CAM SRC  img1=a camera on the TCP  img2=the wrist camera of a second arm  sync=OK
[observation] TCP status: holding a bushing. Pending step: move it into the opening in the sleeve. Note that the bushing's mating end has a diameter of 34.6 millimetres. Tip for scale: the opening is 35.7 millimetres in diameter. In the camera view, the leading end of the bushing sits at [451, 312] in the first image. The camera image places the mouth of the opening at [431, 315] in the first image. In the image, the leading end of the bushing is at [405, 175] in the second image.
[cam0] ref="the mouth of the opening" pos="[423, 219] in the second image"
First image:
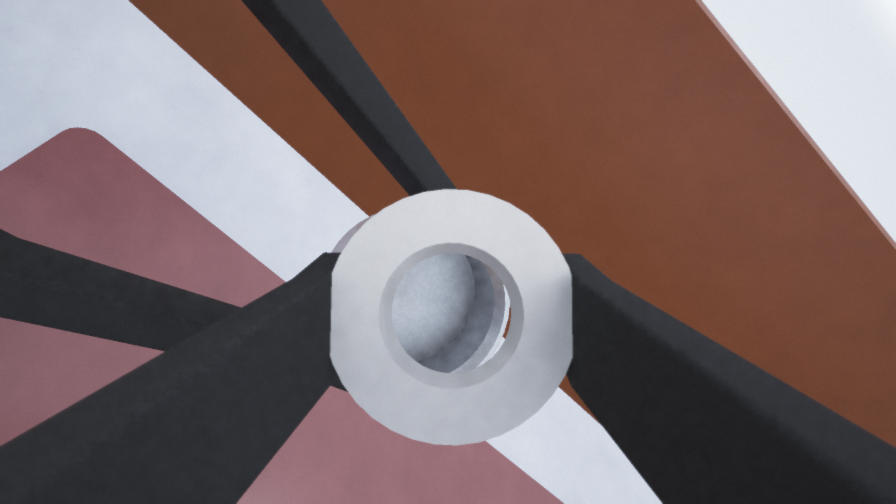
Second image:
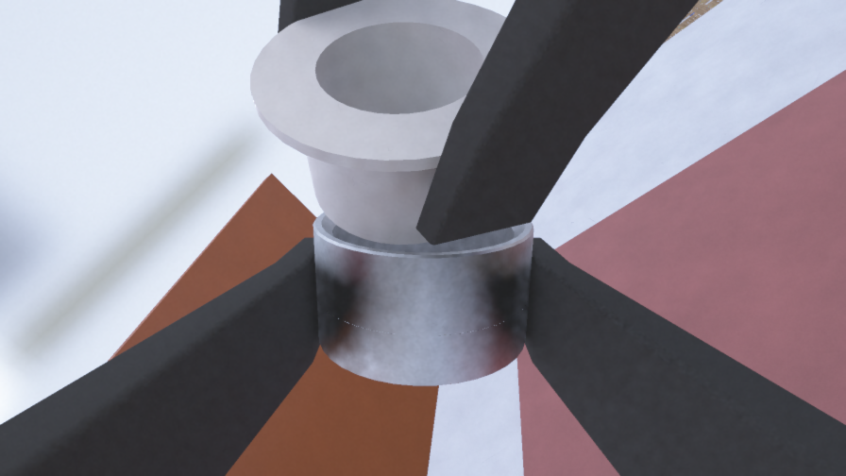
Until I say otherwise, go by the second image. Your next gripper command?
Tilt the bushing's tail end 31° away from the viewer, pivoting on its leading end. Move the bushing 3.5 mm to the right and 1.4 mm away from the viewer. Then slide it straight in.
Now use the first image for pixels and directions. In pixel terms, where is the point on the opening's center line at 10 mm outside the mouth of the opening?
[448, 330]
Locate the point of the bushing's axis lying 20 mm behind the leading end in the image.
[451, 314]
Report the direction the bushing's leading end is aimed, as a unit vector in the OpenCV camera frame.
[0.01, 0.08, 1.00]
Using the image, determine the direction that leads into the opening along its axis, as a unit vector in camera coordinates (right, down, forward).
[-0.40, -0.24, 0.88]
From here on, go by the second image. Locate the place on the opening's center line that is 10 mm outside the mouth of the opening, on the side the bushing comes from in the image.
[424, 169]
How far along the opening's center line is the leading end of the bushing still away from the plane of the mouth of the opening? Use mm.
9.0 mm
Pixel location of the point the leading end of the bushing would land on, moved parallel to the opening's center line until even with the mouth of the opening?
[405, 221]
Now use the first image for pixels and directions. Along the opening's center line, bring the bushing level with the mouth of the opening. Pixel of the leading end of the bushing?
[435, 300]
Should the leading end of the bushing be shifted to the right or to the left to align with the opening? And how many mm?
left, 1.0 mm
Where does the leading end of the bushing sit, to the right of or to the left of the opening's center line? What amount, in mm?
right, 1.0 mm
